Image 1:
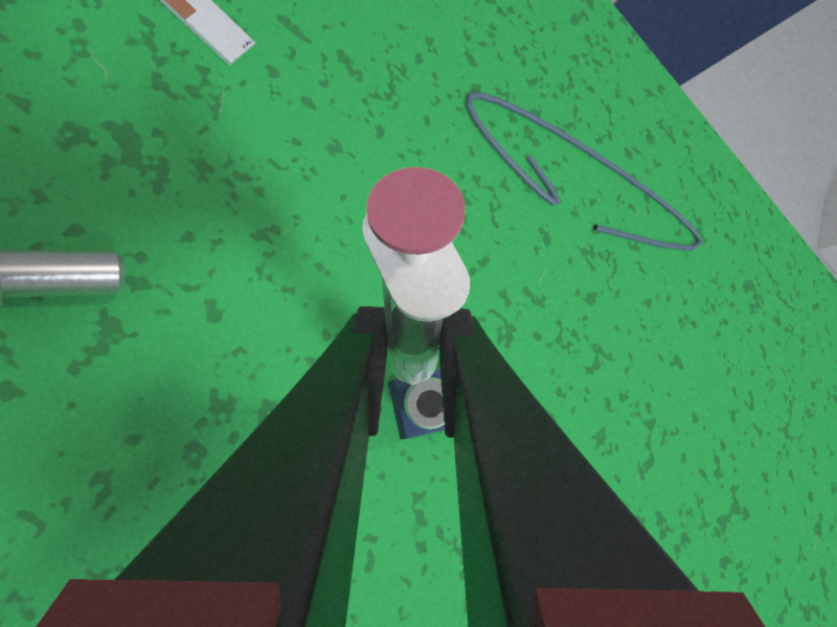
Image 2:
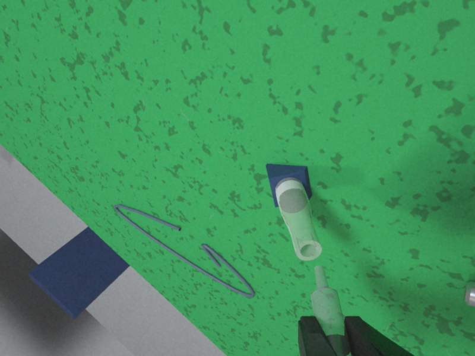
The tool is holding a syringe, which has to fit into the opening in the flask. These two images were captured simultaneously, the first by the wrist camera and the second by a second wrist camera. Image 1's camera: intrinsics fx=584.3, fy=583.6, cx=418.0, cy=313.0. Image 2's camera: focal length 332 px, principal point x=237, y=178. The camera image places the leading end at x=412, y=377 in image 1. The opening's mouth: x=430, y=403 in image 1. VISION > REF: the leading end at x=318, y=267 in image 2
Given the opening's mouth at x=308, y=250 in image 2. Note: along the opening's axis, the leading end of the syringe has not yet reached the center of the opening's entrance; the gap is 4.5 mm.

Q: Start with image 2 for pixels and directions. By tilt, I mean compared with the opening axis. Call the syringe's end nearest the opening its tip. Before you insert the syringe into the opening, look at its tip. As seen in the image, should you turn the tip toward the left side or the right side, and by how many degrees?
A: The left side, 7 degrees
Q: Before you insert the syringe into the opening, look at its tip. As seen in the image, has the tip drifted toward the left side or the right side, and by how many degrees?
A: The right side, 7 degrees
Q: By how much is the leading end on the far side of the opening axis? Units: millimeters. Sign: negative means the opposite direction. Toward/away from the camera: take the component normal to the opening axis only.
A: 9.1
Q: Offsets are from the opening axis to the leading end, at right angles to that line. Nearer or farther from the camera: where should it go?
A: nearer
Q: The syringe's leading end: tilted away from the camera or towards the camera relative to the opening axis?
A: Towards
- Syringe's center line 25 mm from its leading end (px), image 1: x=413, y=348
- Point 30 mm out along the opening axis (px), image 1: x=430, y=404
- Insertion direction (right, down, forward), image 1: [0.02, 0.14, 0.99]
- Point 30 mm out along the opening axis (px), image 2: x=323, y=296
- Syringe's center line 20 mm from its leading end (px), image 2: x=326, y=304
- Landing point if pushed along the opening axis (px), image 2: x=316, y=261
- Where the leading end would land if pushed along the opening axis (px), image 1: x=413, y=377
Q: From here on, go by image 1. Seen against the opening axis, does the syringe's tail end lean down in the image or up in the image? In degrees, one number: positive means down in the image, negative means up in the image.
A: -16
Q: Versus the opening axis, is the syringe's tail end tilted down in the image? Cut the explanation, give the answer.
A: No
